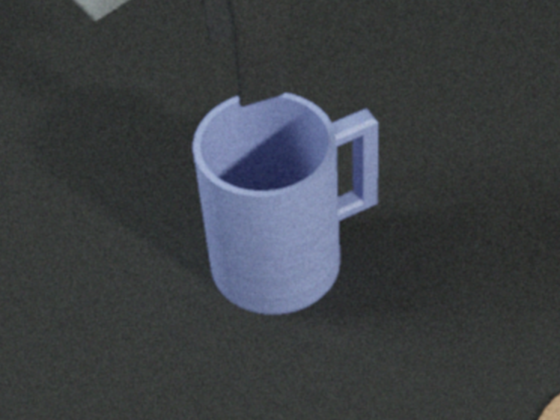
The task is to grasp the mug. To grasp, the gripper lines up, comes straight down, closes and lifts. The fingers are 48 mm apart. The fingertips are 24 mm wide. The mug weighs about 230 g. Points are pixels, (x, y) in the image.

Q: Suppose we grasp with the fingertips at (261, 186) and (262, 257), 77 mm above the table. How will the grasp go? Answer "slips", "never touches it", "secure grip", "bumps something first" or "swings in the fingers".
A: secure grip
